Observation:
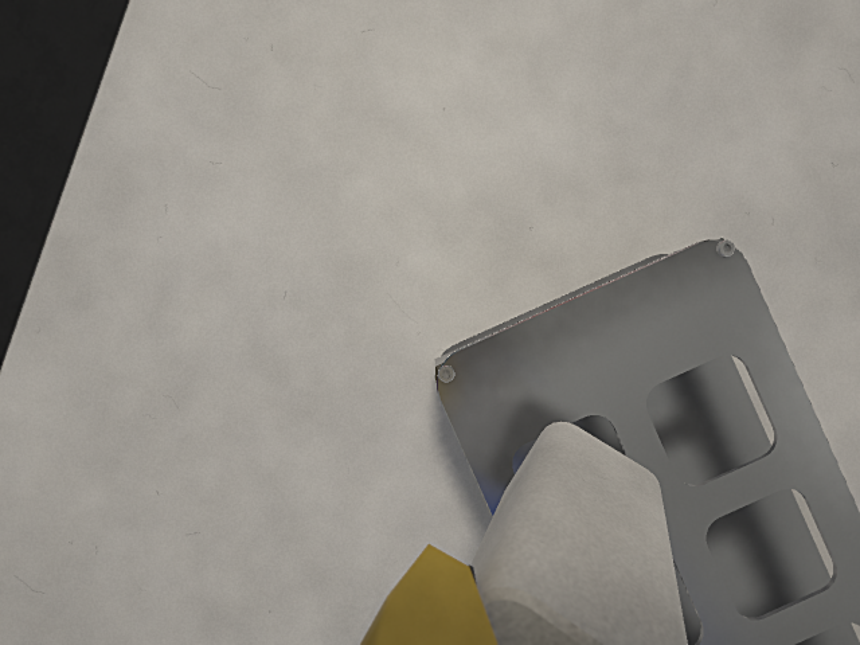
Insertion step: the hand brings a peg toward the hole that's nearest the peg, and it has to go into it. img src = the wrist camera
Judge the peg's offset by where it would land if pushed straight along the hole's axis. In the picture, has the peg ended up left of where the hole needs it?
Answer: Yes

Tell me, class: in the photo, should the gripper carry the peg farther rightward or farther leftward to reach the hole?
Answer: It should carry it farther rightward.

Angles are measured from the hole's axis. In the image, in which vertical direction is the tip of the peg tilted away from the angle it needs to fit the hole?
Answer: Up

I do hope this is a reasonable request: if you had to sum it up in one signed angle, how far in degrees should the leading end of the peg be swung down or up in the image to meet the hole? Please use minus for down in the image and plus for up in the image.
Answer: -7.6°

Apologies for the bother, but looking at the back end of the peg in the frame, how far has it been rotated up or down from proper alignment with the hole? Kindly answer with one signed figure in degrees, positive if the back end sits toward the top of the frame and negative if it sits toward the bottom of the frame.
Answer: -7.6°

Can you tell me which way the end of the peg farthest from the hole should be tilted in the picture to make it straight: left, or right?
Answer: Right

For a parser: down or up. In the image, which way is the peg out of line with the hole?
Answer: up

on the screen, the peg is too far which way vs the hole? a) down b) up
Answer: b

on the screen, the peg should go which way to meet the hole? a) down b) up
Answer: a
